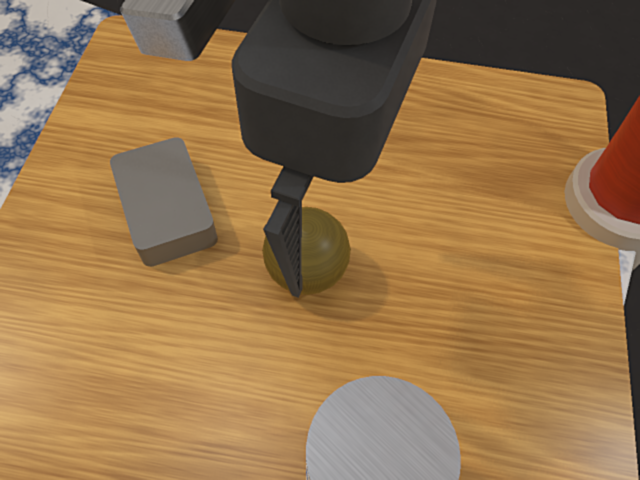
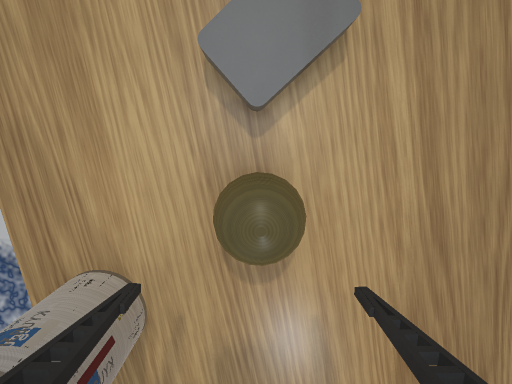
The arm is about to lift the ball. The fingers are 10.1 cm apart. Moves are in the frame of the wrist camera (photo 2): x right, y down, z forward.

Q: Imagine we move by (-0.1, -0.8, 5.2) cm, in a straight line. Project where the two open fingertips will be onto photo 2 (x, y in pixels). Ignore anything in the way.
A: (171, 248) and (326, 250)

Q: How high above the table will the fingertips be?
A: 4.3 cm

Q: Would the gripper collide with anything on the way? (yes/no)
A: no

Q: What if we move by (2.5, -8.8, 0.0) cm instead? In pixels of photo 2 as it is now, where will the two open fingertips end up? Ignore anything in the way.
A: (195, 99) and (407, 105)

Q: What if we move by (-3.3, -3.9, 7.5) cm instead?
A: (136, 199) and (274, 202)
